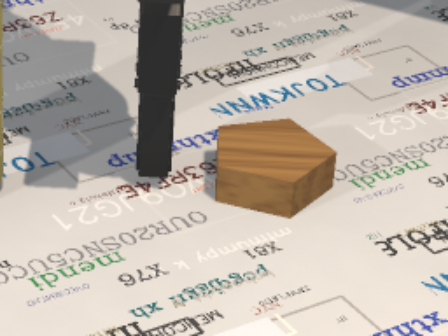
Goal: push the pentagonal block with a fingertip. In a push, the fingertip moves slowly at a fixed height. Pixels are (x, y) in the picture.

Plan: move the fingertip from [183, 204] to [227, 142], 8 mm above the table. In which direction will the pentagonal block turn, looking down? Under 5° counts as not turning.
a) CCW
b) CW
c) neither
b
